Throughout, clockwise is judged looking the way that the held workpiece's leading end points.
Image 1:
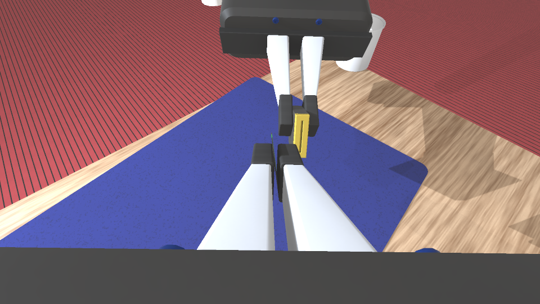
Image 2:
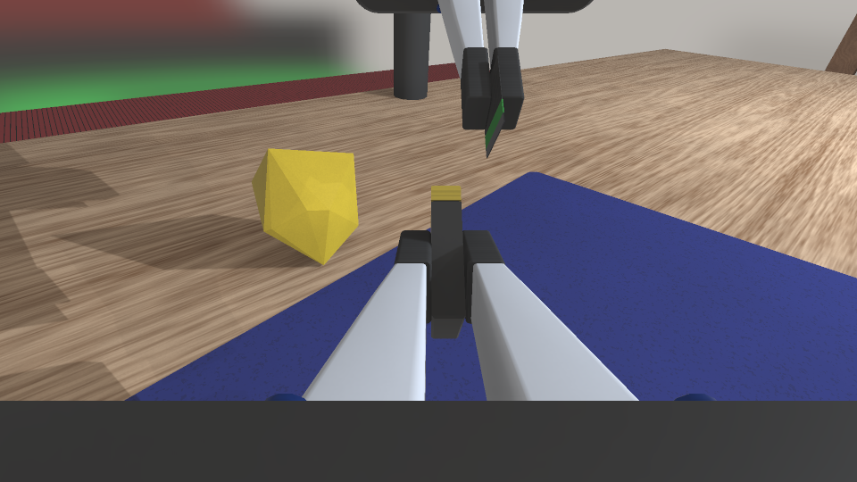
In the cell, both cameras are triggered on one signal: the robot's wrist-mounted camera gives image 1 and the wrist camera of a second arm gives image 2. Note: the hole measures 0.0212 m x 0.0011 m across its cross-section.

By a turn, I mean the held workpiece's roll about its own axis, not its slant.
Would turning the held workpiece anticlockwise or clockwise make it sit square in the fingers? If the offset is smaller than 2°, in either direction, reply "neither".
clockwise
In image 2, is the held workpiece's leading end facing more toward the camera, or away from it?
toward
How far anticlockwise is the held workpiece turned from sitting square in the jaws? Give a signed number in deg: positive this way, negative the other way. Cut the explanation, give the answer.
9
